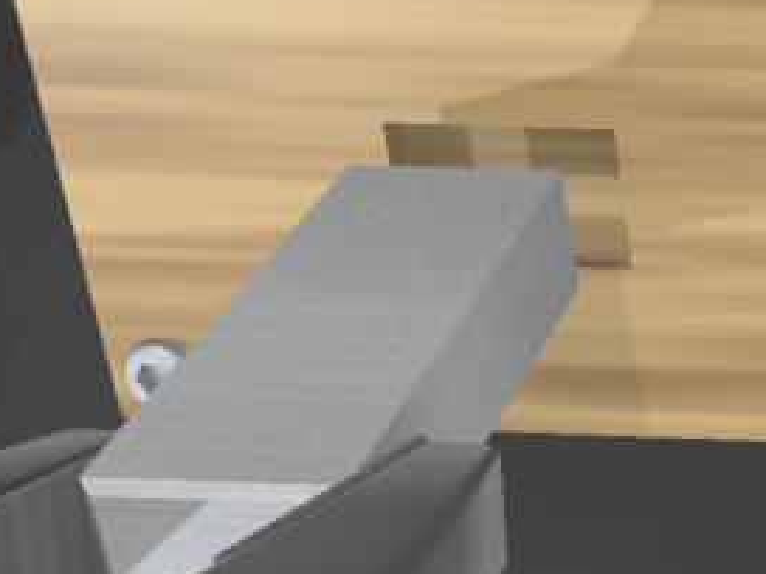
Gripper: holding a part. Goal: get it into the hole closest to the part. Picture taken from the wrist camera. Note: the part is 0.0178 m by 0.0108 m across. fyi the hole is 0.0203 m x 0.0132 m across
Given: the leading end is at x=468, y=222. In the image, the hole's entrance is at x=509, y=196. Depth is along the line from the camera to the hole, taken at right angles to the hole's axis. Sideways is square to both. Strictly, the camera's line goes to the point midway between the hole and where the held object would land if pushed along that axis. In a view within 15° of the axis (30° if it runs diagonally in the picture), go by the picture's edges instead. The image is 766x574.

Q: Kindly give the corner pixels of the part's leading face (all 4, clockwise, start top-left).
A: x=365, y=170, x=555, y=176, x=570, y=272, x=384, y=266
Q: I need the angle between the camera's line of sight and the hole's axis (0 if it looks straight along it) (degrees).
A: 30°
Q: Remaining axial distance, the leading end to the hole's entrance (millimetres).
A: 8.2 mm
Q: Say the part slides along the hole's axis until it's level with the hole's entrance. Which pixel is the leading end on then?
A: x=499, y=184
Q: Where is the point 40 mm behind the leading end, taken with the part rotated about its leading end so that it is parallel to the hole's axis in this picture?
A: x=284, y=452
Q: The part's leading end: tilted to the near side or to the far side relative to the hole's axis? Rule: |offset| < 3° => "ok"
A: ok
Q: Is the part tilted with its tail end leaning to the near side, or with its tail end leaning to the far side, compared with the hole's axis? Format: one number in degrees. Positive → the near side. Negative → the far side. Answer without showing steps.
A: -1
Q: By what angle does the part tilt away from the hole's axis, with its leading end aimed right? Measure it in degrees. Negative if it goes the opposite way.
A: -1
